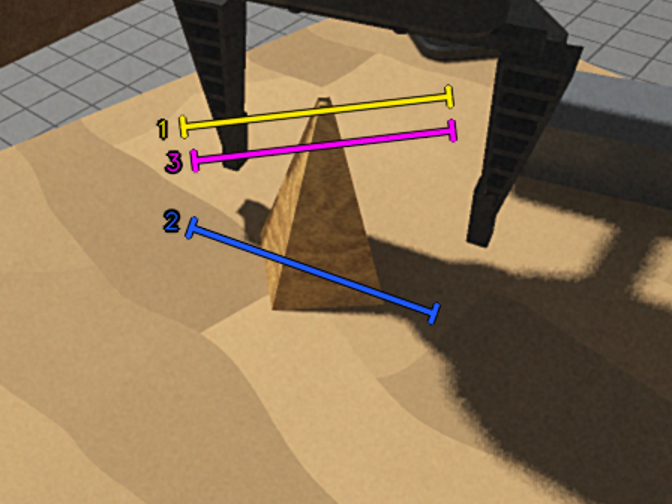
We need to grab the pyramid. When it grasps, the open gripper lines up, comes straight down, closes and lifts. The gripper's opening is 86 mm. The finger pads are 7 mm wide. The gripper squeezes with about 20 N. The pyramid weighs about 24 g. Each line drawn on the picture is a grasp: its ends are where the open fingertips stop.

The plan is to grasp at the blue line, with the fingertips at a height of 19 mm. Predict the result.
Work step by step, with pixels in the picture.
Open fingertips: [191, 227] and [433, 313]
Way in: clear.
The fingers overlap it by 9 mm from their tips.
They meet a corner or a slope.
That's too steep for friction to hold.
Answer: It slips out as the fingers close.
